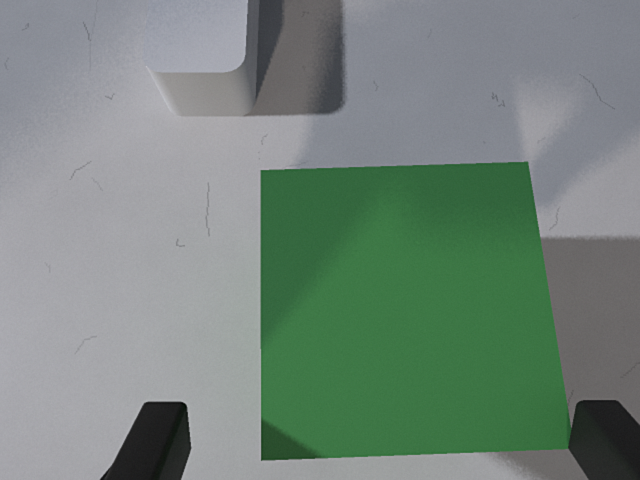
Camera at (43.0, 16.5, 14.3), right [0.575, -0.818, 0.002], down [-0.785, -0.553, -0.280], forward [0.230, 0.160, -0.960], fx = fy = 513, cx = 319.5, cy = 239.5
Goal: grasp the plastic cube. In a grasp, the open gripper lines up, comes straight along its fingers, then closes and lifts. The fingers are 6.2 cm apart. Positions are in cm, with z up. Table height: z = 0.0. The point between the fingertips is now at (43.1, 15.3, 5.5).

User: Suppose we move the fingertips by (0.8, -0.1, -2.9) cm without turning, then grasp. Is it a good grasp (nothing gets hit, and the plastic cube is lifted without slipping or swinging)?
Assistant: Yes

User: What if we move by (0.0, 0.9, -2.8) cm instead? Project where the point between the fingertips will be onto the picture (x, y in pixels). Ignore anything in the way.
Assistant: (329, 390)
